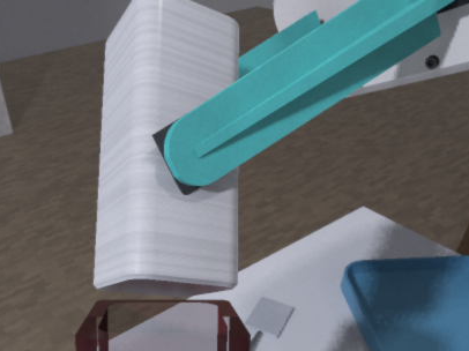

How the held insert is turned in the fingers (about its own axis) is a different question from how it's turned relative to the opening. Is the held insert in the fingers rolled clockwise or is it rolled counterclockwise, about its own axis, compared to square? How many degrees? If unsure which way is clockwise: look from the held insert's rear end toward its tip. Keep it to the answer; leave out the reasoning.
Clockwise, 1°

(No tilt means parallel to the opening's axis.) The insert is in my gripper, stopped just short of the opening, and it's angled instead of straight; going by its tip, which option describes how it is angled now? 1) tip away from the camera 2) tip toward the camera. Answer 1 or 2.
2

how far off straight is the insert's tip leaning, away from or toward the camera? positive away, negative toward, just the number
-18°

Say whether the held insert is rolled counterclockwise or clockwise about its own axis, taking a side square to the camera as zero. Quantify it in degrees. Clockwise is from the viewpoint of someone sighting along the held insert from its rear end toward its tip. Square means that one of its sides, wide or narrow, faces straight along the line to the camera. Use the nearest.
Counterclockwise, 27°

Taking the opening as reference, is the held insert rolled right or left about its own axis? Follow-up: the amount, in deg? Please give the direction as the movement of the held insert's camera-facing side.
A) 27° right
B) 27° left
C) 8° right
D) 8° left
A

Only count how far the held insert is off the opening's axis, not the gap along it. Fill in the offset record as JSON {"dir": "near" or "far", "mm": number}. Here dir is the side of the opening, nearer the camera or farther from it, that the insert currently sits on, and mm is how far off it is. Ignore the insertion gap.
{"dir": "far", "mm": 2.3}

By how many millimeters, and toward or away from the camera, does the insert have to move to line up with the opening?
2.3 mm toward the camera.

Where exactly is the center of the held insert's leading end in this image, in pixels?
(163, 289)

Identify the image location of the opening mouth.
(162, 315)

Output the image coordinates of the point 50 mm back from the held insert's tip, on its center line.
(167, 138)

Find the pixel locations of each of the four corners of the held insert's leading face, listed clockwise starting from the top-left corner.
(92, 289), (135, 277), (240, 288), (183, 297)

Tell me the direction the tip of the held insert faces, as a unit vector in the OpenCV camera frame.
[-0.03, 0.99, -0.15]

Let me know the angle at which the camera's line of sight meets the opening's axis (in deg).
75°

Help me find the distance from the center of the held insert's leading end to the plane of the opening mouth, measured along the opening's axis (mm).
8.1 mm

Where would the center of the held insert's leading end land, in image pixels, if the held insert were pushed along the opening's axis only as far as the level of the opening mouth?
(163, 314)

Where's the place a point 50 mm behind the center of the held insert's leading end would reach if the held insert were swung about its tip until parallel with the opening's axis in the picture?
(163, 122)

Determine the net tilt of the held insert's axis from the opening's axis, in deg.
18°
